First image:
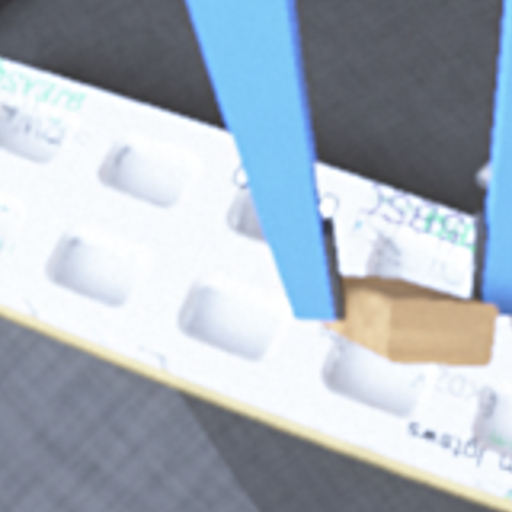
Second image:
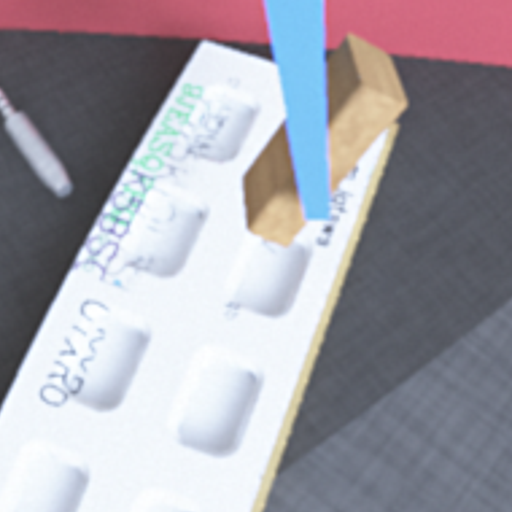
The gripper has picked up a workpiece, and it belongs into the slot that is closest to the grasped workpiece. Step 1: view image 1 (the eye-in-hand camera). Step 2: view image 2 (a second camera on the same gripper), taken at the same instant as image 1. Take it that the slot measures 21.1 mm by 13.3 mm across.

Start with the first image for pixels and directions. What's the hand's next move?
Tilt the workpiece's upper end 20 degrees left and 28 degrees farther from the camera, pivoting on its leading end. Twist it 21 degrees clockwise, as seen from its upper end. Shift the workpiece 4.9 mm right and 2.0 mm closer to the camera. Then slide it straight in.
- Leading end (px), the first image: [363, 301]
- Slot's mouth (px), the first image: [379, 372]
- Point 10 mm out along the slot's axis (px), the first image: [381, 357]
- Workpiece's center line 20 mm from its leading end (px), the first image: [401, 316]
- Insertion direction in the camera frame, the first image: [-0.08, 0.37, 0.92]
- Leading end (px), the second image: [264, 210]
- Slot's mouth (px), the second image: [270, 268]
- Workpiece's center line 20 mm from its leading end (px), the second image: [319, 139]
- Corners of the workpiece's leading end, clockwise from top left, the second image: [240, 172], [281, 190], [290, 250], [245, 233]
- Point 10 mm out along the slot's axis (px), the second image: [271, 248]
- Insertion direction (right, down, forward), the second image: [-0.21, 0.55, 0.81]
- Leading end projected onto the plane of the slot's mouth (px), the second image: [259, 285]
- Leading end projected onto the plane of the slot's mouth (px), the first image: [358, 360]
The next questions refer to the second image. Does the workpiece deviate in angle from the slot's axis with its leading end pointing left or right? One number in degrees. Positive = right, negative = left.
-27
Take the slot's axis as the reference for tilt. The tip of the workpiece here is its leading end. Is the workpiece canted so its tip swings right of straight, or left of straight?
Left
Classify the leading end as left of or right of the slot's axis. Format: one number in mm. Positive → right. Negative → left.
-2.2
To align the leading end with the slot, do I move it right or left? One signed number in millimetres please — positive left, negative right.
-2.2
